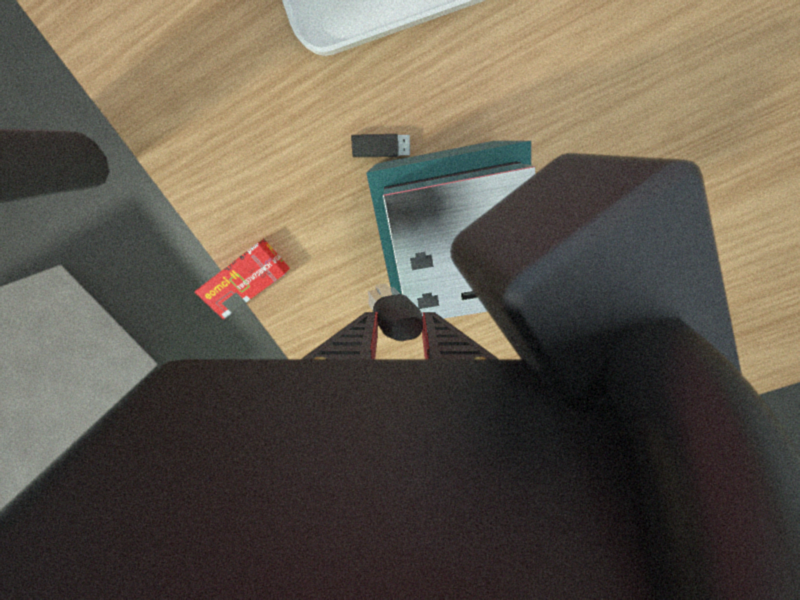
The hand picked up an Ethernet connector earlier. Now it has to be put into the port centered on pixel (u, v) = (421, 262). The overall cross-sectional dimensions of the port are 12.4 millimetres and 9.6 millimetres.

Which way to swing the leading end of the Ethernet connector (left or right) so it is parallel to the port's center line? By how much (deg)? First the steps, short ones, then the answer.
Leading end at (381, 295)
30 mm back along its center line: (404, 325)
If it were straight, that would be at (376, 331)
The difference has a component of 28.1 px right
At about 2.8 px/mm, that's 28.1 / 2.8 = 10.0 mm
Its tail end leans asin(10.0 / 30) = 19° that way, so its leading end points left
So: 19° right
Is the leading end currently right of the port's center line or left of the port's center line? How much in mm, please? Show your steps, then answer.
Leading end at (381, 295), port at (421, 262)
Gap along the axis ≈ 43.2 mm
Pushed straight in, it lands at (385, 262)
Its miss has a component of 36.8 px left
Scale that way ≈ 1.81 px/mm
Offset = 36.8 / 1.81 = 20.3 mm
So: 20.3 mm left
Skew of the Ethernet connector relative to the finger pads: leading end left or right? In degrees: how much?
19° left
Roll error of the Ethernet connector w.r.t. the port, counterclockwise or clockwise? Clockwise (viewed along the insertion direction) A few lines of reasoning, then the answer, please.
Across its leading end, its midline runs from (368, 297) to (393, 293)
Matched to the port, that would run from (368, 299) to (393, 291)
So it's rolled about 10° clockwise
So: Clockwise
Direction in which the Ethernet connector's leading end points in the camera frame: [-0.33, -0.37, 0.87]
